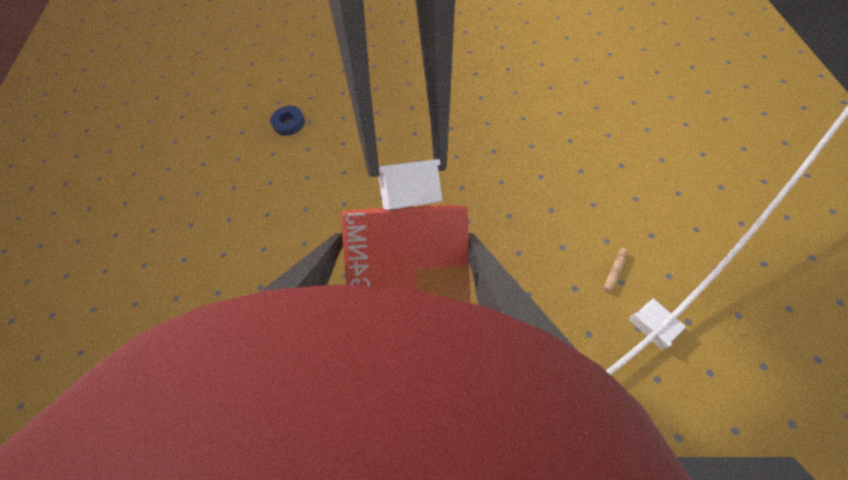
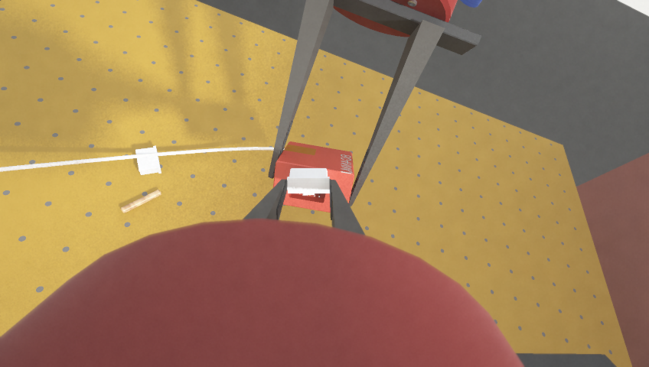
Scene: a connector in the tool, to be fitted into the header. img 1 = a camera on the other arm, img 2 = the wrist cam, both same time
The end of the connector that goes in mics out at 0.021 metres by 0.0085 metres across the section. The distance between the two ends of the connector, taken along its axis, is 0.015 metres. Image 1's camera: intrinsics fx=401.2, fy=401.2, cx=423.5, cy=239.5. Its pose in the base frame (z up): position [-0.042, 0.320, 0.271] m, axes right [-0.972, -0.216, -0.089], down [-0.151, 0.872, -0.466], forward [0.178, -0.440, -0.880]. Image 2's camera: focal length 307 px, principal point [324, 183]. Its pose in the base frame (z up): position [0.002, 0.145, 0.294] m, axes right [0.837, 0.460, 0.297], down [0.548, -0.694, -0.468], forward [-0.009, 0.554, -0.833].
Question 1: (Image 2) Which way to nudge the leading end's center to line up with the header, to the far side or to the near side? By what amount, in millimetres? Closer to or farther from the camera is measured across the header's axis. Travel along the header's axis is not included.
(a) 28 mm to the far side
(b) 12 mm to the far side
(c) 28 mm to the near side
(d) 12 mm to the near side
b
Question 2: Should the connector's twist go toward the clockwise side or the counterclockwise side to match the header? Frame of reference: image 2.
clockwise
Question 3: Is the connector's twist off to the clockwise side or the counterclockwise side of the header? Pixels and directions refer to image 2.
counterclockwise
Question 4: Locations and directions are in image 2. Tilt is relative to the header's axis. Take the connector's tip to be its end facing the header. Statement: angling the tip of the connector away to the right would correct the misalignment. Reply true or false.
true
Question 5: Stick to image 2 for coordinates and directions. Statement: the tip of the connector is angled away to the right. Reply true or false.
false
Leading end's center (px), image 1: [413, 205]
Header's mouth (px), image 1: [406, 207]
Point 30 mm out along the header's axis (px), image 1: [402, 131]
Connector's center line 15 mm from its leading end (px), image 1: [407, 165]
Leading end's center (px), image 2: [308, 174]
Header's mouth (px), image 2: [307, 193]
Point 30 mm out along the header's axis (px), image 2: [301, 217]
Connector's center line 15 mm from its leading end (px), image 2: [308, 185]
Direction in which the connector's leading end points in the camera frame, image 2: [-0.04, -0.40, 0.91]
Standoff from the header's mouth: 1 mm
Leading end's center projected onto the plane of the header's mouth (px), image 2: [308, 174]
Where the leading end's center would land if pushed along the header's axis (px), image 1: [413, 208]
